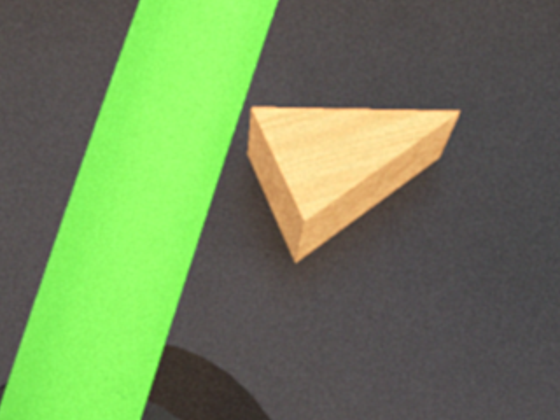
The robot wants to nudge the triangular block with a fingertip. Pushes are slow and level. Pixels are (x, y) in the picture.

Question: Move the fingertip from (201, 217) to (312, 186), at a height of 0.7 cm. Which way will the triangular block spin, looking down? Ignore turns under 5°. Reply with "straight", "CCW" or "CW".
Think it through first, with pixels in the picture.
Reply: In the picture, it goes mostly right.
The center of mass is at (334, 167). Projected to the push's height, it's at (330, 180).
The push's line passes through the center of mass.
Pushing right, through the center of mass, slides it with almost no turn.
Answer: straight
